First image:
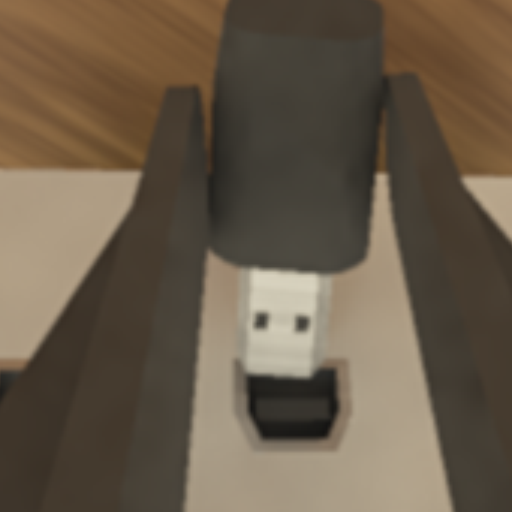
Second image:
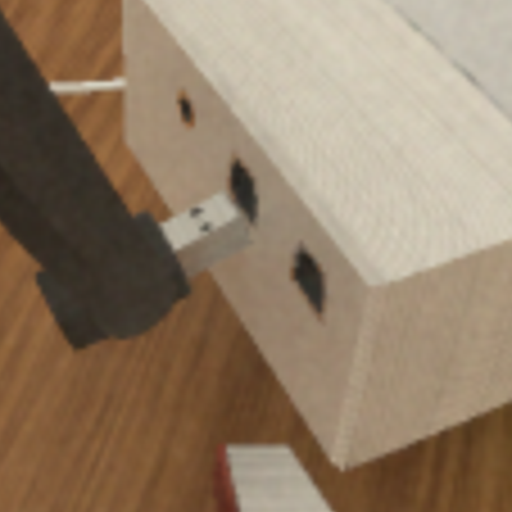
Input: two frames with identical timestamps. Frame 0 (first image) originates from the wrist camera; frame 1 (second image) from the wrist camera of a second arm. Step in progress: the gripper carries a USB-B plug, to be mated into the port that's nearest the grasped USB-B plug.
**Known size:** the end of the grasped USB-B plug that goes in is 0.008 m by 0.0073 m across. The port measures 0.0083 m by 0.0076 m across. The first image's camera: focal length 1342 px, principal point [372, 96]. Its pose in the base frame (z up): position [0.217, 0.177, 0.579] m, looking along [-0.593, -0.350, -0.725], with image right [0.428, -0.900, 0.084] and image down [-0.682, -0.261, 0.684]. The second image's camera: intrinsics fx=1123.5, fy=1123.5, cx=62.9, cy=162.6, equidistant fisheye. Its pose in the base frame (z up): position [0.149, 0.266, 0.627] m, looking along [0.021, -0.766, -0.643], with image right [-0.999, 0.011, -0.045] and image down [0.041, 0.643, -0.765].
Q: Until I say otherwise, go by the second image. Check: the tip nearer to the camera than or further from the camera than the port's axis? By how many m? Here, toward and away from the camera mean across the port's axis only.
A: further, 0.003 m
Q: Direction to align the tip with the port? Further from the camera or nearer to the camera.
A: nearer
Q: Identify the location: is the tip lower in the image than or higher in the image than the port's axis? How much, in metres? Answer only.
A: lower, 0.004 m
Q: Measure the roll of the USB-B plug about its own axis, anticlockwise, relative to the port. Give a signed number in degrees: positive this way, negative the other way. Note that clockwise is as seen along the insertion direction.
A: -7
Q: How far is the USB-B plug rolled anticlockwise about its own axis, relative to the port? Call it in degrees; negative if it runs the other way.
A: -7
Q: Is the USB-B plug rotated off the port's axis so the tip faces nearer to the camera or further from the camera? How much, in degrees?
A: nearer, 14°
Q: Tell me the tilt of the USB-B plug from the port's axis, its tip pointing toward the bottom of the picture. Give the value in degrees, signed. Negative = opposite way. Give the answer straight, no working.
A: -12
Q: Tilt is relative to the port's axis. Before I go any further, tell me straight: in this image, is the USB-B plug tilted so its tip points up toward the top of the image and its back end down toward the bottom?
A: Yes
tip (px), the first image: [280, 352]
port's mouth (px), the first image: [293, 403]
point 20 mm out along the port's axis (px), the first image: [311, 257]
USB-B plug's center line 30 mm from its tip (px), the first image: [302, 45]
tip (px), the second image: [236, 214]
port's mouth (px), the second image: [243, 187]
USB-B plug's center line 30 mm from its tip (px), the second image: [70, 304]
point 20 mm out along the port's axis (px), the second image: [125, 220]
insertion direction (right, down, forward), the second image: [0.94, -0.25, 0.23]
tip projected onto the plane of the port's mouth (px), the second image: [244, 212]
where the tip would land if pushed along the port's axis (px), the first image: [280, 361]
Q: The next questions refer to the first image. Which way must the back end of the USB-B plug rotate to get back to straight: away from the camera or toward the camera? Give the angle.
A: Toward the camera, 18°
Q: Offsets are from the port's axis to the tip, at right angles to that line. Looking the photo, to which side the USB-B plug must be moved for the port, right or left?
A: Right
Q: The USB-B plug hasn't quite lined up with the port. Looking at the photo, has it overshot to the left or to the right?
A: It has overshot to the left.
